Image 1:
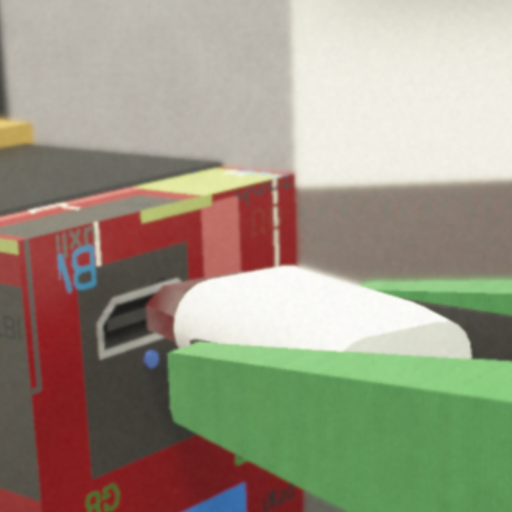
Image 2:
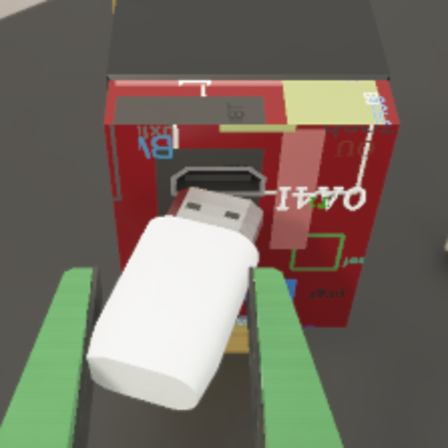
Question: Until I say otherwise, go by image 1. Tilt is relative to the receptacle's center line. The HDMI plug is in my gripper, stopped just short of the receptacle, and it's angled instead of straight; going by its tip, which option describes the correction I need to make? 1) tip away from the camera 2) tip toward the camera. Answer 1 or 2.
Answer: 2
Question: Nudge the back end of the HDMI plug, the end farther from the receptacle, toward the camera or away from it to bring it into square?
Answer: Away from it
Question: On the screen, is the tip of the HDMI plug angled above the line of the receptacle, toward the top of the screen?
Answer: Yes
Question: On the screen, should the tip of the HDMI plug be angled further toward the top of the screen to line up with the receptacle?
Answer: No
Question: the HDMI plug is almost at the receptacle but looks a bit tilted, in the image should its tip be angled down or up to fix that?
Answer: its tip should be angled down.
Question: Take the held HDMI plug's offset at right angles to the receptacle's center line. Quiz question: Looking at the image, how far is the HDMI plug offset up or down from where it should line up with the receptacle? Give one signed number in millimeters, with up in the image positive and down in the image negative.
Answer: +3 mm
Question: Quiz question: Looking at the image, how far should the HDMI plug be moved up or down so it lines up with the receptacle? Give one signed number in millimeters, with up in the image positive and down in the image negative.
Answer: -3 mm
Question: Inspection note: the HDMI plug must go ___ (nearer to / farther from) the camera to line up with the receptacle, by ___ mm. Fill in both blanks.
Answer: Farther from, 1 mm
